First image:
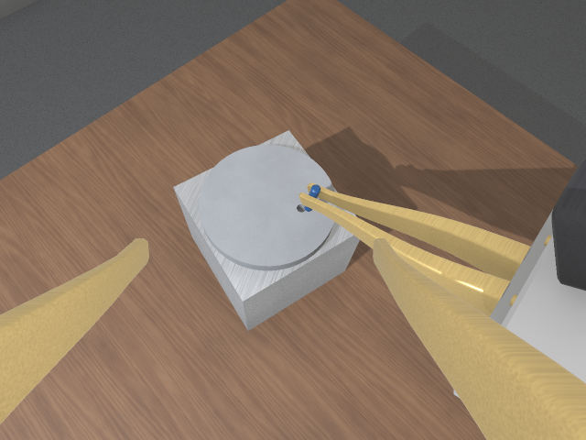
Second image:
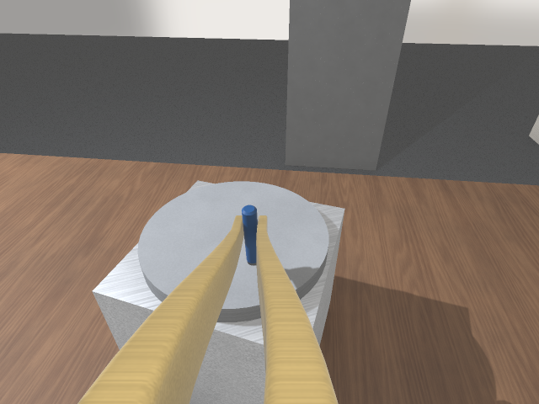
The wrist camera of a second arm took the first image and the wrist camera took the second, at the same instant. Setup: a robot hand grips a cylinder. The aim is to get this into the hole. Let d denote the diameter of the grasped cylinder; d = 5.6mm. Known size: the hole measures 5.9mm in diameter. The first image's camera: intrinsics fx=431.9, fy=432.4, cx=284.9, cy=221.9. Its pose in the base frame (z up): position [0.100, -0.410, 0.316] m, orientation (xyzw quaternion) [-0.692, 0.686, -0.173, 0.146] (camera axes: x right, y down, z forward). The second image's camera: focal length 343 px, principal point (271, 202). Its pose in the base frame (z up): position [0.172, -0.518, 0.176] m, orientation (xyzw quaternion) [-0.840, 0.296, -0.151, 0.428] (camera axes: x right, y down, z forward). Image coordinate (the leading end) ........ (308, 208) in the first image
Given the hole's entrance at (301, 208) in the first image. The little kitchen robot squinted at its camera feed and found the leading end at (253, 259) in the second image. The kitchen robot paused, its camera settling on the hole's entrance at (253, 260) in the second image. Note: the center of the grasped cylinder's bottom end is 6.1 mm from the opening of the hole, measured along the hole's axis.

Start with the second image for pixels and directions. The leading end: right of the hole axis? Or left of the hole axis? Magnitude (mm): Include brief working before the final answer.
Leading end at (253, 259), hole at (253, 260)
Gap along the axis ≈ 6.1 mm
Pushed straight in, it lands at (253, 269)
Its miss has a component of 0.6 px left
Scale that way ≈ 2.3 px/mm
Offset = 0.6 / 2.3 = 0.3 mm
So: Left, 0.3 mm
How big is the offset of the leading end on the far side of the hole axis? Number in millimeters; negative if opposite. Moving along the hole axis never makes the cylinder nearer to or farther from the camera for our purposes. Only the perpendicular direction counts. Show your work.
The second image: leading end at (253, 259), hole at (253, 260)
The first image: leading end at (308, 208), hole at (301, 208)
Let g be the gap along the axis, d the offset away from the second image's camera, and s the offset to the right in the second image
s ≈ -0.3 mm
In the second image it looks 0.6 mm out along the axis: 0.7 g + 0.71 d = 0.6
In the first image it looks 4.5 mm across the axis (right is positive): -0.9 d + 0.44 s = 4.5
Solving: g = 6.1 mm, d = -5.1 mm
So: -5.1
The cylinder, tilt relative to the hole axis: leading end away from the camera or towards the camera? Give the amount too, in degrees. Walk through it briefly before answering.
If it were straight, the cylinder would be seen about 45° from end-on
It's seen about 39° from end-on
Its upper end leans 45 - 39 = 6° towards the camera, so its leading end points away from the camera
So: Away, 6 deg
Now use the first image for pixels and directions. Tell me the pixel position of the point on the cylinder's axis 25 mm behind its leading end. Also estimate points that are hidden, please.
(315, 191)
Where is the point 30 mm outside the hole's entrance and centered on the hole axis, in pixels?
(304, 184)
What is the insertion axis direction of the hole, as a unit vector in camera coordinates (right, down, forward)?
[-0.04, 0.44, 0.90]
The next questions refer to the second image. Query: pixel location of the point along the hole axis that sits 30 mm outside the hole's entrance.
(251, 206)
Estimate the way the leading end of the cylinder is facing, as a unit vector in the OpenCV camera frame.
[0.02, 0.74, 0.67]
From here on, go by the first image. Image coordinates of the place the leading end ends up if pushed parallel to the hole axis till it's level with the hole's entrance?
(307, 212)
